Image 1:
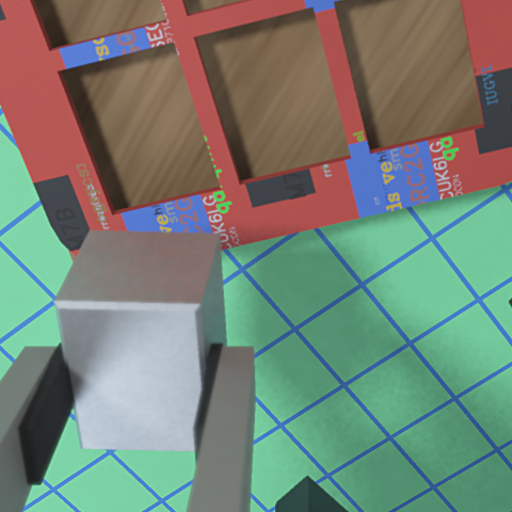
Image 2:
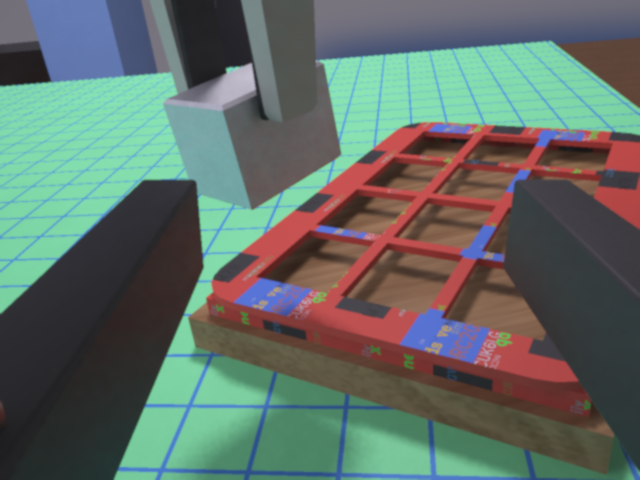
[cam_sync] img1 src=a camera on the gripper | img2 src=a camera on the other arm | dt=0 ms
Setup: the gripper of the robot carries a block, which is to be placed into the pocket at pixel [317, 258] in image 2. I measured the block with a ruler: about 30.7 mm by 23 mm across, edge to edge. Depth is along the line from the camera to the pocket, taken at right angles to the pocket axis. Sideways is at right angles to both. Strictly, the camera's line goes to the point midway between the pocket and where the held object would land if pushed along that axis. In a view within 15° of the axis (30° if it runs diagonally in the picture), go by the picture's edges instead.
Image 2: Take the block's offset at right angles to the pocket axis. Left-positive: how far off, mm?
10.4 mm
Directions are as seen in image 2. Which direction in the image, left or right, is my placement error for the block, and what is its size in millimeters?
Left, 10.4 mm
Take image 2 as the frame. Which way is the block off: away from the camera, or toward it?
toward
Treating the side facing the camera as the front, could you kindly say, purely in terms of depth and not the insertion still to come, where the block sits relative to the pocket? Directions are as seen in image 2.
In front of it
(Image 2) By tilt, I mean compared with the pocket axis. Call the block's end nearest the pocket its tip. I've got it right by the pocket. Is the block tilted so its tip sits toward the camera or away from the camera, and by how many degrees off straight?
Tip away from the camera, 2°
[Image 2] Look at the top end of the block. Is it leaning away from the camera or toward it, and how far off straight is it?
Toward the camera, 2 degrees
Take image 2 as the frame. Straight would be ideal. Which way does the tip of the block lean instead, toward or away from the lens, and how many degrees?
Away from the lens, 2°
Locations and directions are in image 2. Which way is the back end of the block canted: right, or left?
It's canted left.
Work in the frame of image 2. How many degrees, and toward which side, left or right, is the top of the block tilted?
6 degrees, left
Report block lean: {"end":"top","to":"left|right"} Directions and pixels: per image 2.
{"end":"top","to":"left"}
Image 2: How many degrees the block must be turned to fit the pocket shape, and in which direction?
14° counterclockwise
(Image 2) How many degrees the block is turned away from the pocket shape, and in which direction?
14° clockwise
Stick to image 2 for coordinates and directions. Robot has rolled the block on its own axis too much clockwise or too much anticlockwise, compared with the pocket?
clockwise
